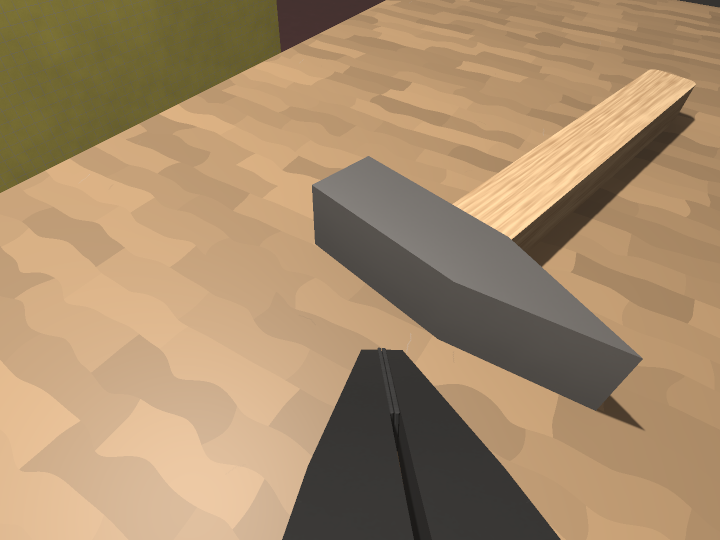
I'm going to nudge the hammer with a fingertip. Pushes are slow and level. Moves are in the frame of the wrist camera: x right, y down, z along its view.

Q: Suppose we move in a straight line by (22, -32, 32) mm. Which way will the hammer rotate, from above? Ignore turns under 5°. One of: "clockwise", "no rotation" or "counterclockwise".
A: no rotation

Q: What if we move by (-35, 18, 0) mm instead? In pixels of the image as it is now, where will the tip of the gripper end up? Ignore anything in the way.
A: (256, 425)

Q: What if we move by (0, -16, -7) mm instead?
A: (382, 308)

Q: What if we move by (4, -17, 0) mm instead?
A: (396, 300)

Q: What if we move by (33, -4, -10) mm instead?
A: (510, 355)
